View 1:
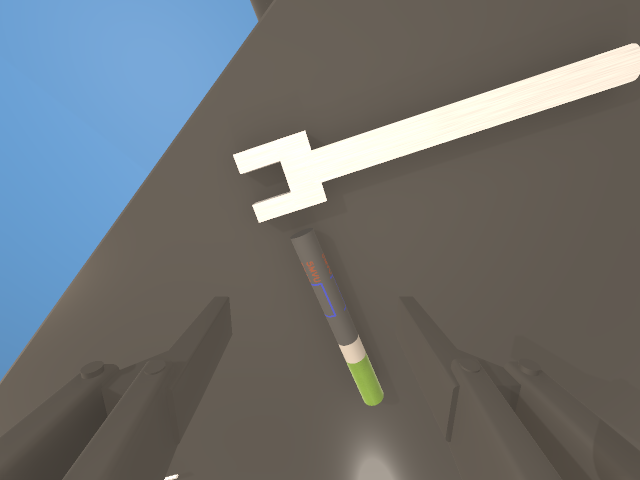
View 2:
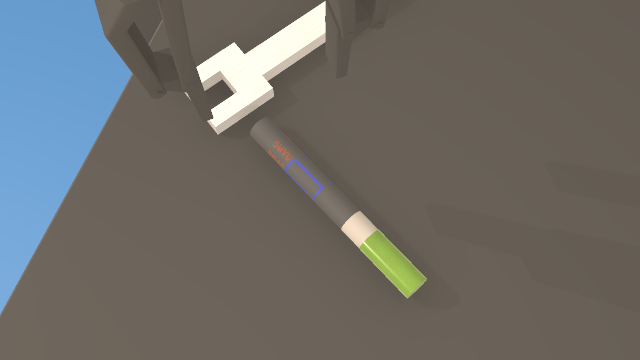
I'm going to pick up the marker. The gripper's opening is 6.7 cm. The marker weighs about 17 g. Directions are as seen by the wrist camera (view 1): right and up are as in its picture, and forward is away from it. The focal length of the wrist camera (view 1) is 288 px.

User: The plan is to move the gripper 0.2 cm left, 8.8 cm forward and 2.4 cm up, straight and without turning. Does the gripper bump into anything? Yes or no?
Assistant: Yes
